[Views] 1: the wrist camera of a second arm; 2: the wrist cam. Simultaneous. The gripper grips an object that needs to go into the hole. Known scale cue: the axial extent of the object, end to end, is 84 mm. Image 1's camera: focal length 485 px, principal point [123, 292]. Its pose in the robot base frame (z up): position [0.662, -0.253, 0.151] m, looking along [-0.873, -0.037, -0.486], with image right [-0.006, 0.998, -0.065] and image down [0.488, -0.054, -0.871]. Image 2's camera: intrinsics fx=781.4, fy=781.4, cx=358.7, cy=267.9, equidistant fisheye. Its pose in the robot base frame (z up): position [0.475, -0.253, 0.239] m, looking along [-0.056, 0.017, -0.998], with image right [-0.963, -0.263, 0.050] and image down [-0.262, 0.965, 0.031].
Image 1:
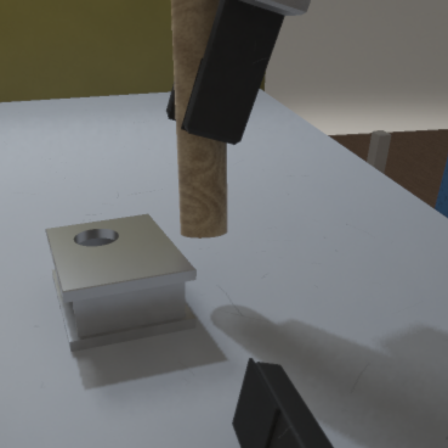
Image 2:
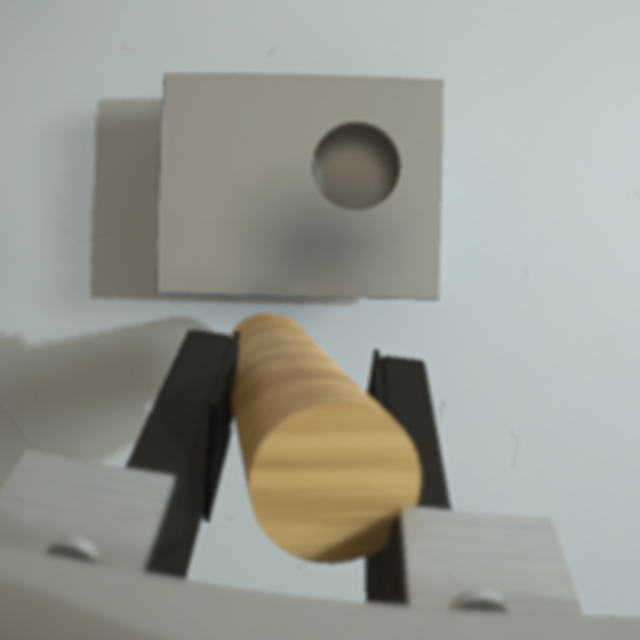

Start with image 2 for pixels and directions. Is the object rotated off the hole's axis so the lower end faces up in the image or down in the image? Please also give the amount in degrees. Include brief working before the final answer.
Lower end at [267, 356]
50 mm back along its center line: [296, 411]
If it were straight, that would be at [245, 404]
The difference has a component of 7.9 px down in the image
At about 6.52 px/mm, that's 7.9 / 6.52 = 1.2 mm
Its top leans asin(1.2 / 50) = 1° that way, so its lower end points up in the image
Answer: up, 1 degree
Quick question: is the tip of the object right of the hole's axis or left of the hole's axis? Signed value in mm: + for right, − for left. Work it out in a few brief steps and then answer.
Lower end at [267, 356], hole at [356, 165]
Gap along the axis ≈ 2.5 mm
Pushed straight in, it lands at [268, 355]
Its miss has a component of 88.9 px left
Scale that way ≈ 4.68 px/mm
Offset = 88.9 / 4.68 = 19.0 mm
Answer: -19.0
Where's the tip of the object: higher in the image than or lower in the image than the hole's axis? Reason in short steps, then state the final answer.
Lower end at [267, 356], hole at [356, 165]
Gap along the axis ≈ 2.5 mm
Pushed straight in, it lands at [268, 355]
Its miss has a component of 190.5 px down in the image
Scale that way ≈ 4.68 px/mm
Offset = 190.5 / 4.68 = 40.7 mm
Answer: lower
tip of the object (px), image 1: [203, 232]
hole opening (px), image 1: [96, 237]
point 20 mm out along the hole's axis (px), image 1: [91, 191]
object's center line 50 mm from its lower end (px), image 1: [200, 99]
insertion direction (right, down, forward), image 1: [0.07, 0.87, 0.49]
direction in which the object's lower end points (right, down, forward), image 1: [0.08, 0.93, 0.35]
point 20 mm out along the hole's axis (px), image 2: [361, 155]
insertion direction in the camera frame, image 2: [-0.05, -0.03, 1.00]
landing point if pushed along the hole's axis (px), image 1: [203, 238]
